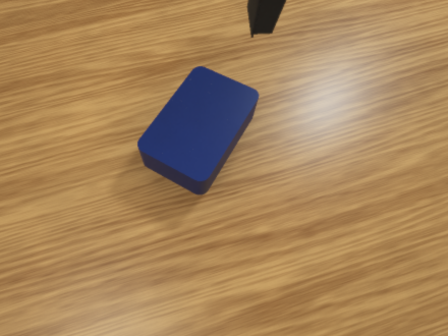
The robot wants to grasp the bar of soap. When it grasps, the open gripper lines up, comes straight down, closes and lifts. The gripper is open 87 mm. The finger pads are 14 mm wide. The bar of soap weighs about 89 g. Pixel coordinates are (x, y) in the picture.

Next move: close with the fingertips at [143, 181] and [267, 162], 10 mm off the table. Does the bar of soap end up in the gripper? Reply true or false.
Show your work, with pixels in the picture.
Way in: clear.
The fingers overlap it by 15 mm from their tips.
They meet a corner or a slope.
That's too steep for friction to hold.
Answer: false
